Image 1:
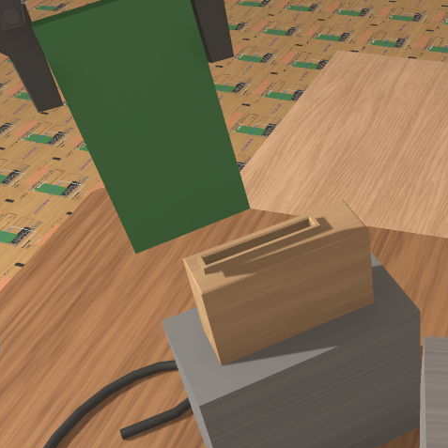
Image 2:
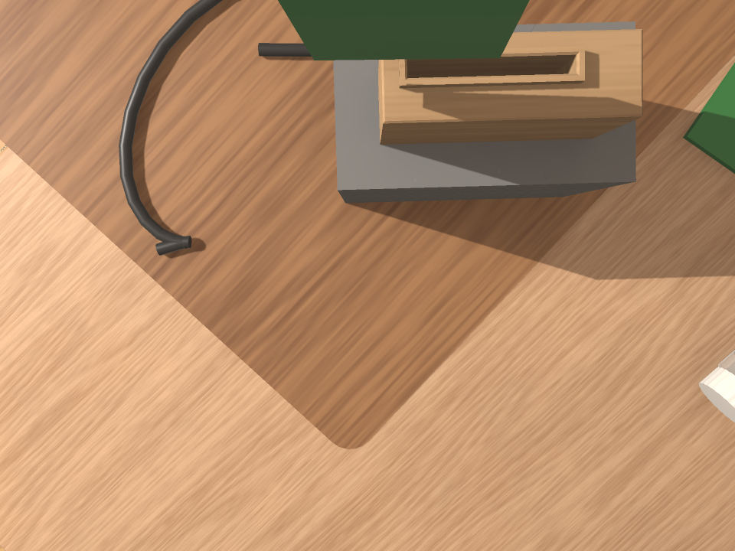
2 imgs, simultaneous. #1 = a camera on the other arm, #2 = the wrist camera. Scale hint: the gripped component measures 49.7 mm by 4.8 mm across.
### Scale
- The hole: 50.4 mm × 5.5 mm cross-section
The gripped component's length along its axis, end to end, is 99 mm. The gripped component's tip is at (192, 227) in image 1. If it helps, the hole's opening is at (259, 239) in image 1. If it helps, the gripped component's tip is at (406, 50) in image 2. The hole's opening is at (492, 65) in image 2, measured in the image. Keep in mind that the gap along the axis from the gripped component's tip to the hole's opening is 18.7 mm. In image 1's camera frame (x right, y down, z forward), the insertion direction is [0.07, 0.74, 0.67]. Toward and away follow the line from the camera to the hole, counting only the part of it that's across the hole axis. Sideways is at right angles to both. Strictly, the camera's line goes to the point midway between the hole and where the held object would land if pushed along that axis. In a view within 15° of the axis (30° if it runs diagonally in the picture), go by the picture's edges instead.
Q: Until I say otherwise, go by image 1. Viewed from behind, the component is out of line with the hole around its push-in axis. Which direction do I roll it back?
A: Counterclockwise
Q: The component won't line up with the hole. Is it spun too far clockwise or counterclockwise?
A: It's spun 2° too far clockwise.
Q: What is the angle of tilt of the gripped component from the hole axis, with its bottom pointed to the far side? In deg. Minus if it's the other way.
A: 2
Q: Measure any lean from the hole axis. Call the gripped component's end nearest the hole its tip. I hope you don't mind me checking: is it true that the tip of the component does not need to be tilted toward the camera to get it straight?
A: No
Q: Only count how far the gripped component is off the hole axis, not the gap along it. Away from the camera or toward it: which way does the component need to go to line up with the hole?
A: away
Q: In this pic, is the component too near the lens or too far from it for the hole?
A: Too near
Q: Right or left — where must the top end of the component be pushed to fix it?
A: It must be pushed to the right.
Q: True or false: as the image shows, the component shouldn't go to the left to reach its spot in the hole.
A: True
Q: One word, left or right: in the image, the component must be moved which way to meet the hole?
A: right
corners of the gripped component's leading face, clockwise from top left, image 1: (133, 247), (246, 202), (250, 208), (136, 254)
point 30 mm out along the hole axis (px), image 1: (248, 184)
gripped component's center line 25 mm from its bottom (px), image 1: (175, 180)
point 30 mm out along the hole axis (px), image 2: (514, 35)
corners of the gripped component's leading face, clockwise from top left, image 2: (314, 42), (500, 39), (499, 58), (314, 60)
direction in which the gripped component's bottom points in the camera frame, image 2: [0.06, -0.08, 1.00]
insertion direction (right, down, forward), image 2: [-0.01, -0.06, 1.00]
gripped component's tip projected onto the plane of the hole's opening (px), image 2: (402, 68)
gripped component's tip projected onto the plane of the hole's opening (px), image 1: (201, 261)
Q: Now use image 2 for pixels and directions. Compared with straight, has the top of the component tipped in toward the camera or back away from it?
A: It has tipped 3 degrees in toward the camera.
